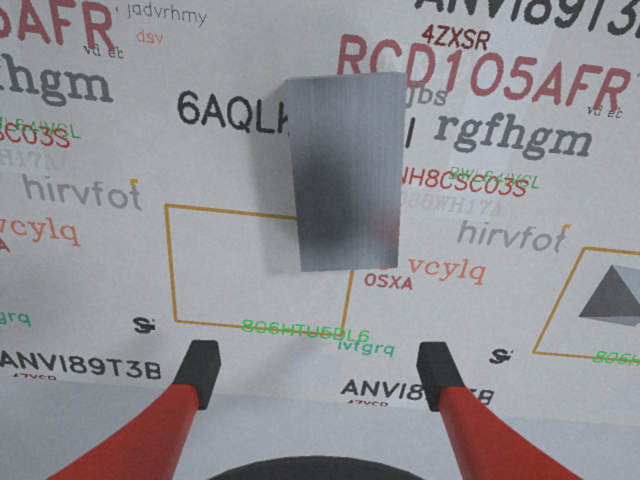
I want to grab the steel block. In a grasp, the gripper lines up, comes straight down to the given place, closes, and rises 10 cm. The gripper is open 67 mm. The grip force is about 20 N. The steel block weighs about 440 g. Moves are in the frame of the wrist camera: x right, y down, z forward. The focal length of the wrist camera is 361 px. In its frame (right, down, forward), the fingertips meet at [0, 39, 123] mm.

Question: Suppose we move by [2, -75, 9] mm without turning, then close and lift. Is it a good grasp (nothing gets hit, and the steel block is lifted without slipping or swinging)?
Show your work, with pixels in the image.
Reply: Open fingertips: [232, 139] and [415, 140]
Their height above the table: 10 mm
Way in: clear.
The fingers overlap it by 11 mm from their tips.
Width at the pads: 39 mm
Once gripped, the pads press on it about 5° from head-on.
Weight: about 440 g
Center of mass: [345, 176], 13 mm horizontally from the middle of where it's gripped
The pads can hold that.
Answer: Yes
